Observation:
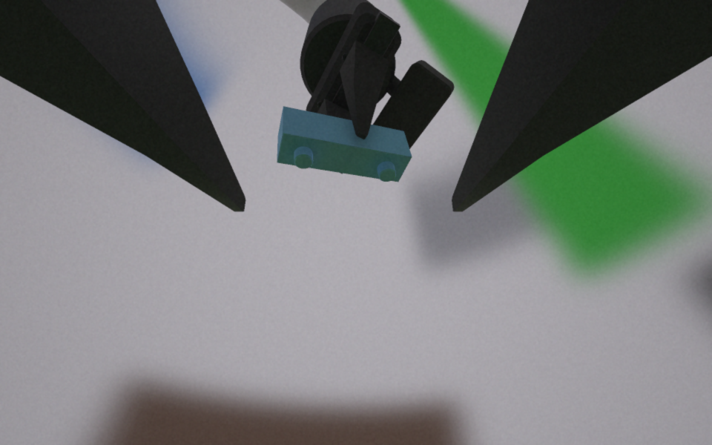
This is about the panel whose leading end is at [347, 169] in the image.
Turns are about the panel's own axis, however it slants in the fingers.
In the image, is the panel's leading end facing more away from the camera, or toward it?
toward
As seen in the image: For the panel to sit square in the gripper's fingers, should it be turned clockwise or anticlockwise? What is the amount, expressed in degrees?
clockwise, 13°
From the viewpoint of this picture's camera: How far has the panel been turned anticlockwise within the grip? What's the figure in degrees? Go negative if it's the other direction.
13
